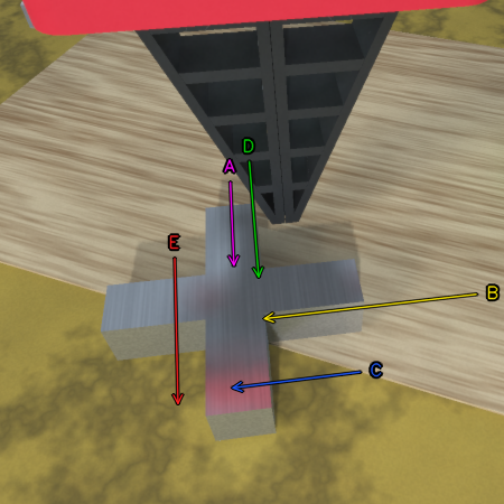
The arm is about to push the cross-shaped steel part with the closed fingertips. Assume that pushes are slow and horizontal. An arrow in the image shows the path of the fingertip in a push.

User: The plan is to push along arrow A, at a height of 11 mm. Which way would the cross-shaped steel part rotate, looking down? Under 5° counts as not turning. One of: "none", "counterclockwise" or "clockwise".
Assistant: none
